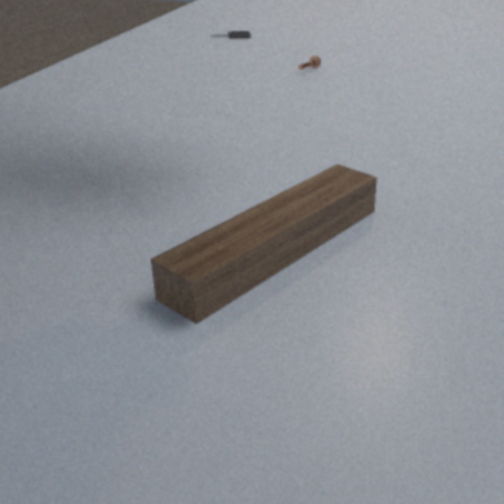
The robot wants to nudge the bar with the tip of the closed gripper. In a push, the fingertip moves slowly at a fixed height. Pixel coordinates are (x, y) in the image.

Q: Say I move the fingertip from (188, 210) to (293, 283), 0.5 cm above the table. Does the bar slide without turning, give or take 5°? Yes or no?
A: No

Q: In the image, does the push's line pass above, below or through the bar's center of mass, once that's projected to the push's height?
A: Below it

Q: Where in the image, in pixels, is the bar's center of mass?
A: (277, 232)
